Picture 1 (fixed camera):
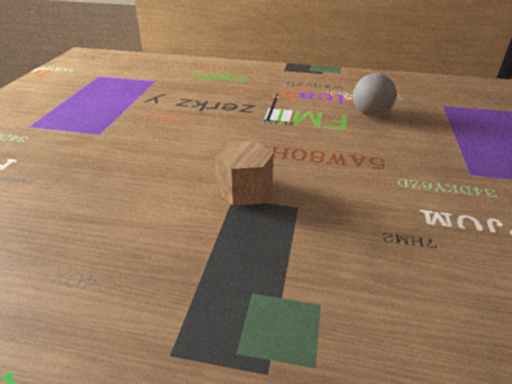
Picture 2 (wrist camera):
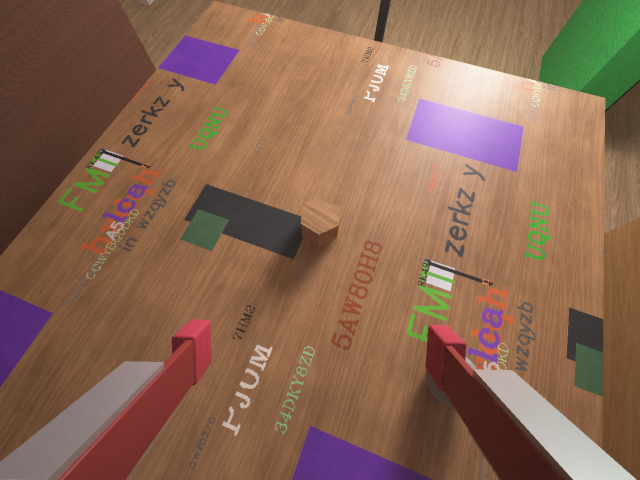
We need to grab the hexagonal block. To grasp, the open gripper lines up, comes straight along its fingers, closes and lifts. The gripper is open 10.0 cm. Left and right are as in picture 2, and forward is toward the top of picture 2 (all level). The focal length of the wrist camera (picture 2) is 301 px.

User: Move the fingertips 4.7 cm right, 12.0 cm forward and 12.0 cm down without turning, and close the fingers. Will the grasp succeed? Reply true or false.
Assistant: false

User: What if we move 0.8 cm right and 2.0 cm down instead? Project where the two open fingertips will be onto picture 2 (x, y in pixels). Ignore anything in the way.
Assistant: (238, 344) and (428, 349)

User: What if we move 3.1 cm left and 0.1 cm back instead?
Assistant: (143, 345) and (359, 350)
